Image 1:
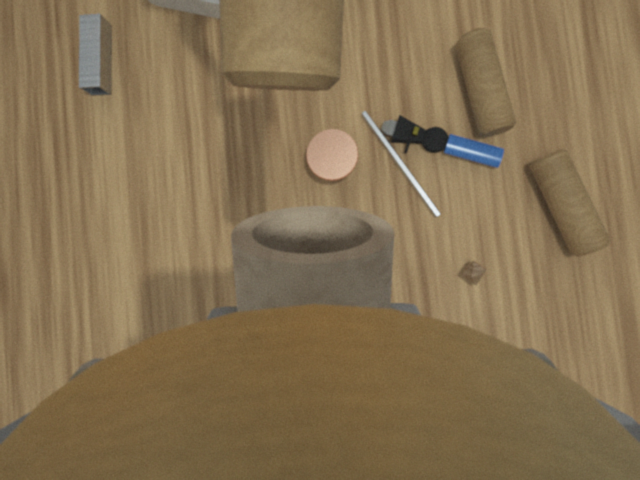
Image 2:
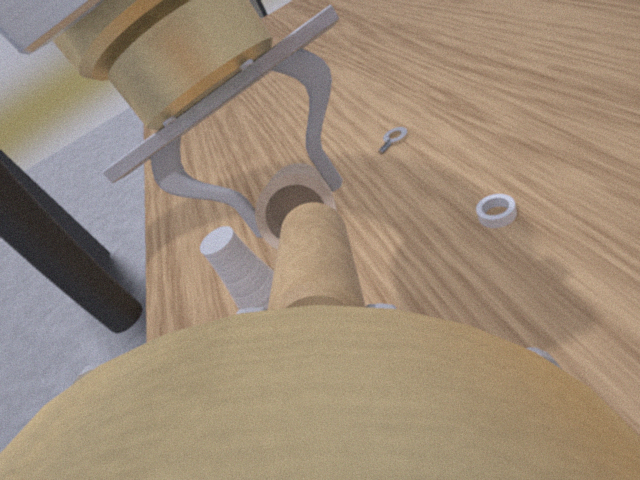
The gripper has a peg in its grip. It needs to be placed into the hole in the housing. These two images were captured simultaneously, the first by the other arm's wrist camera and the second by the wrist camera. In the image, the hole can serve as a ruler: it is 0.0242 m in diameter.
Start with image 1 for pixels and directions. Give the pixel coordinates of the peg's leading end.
(281, 87)
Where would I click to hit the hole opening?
(312, 230)
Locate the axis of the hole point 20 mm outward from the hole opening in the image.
(310, 127)
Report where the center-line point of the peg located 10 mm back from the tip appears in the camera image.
(282, 29)
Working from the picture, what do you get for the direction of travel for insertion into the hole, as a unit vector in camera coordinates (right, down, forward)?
[0.01, 0.93, 0.37]
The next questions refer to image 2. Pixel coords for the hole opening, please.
(296, 215)
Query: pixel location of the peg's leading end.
(313, 232)
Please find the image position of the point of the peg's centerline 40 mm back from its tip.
(315, 285)
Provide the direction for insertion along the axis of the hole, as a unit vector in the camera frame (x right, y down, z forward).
[-0.02, -0.25, 0.97]
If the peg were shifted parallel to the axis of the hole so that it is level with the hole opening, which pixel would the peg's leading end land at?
(313, 216)
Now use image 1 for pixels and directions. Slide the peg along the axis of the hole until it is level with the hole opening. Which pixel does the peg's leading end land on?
(286, 223)
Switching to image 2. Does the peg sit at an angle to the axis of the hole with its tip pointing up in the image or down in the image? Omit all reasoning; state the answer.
Up
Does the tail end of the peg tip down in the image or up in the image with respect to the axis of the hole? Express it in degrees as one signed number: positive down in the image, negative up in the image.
+6
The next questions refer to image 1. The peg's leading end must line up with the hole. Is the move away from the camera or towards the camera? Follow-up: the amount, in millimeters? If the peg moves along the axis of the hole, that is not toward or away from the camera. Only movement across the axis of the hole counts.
Towards, 4 mm
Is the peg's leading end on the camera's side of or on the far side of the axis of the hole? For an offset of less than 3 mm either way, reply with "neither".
Far side
